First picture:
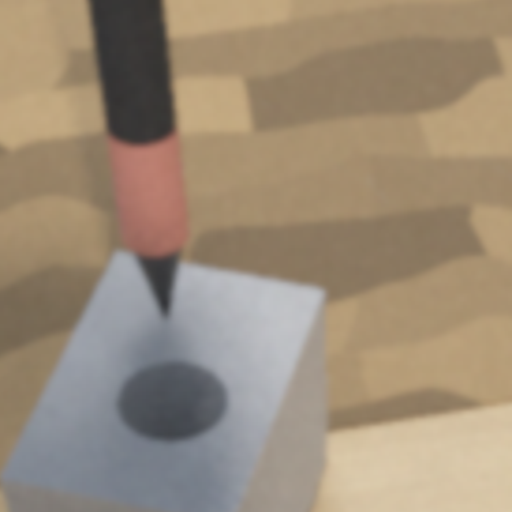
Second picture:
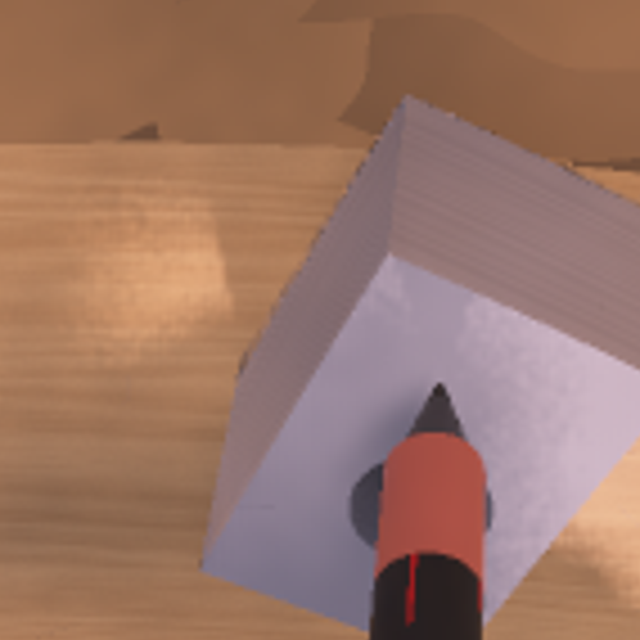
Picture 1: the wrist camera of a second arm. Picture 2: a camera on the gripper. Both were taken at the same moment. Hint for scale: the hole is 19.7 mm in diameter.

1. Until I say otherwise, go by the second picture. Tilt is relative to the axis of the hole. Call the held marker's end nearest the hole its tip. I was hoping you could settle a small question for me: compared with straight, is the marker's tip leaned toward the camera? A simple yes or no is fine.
No
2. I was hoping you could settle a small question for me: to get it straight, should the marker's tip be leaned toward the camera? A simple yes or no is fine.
Yes
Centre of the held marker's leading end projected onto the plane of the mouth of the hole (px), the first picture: [166, 317]
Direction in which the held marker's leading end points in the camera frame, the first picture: [-0.04, 0.63, 0.77]
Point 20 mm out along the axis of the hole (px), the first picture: [162, 316]
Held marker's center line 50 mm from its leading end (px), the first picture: [135, 78]
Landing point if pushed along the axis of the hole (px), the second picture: [439, 386]
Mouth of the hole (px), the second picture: [421, 510]
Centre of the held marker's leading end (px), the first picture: [166, 316]
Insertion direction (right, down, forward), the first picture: [-0.05, 0.61, 0.79]
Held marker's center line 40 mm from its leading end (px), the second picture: [428, 586]
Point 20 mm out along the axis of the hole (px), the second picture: [415, 609]
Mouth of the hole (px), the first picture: [172, 400]
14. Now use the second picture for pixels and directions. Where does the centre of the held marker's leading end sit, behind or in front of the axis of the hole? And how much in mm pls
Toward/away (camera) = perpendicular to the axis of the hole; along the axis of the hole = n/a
In front, 21.3 mm
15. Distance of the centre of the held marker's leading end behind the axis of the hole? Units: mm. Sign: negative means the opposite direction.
-21.3
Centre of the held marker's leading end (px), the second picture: [439, 387]
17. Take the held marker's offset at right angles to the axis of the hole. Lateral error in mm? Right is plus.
1.5 mm
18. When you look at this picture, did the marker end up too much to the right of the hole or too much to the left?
right
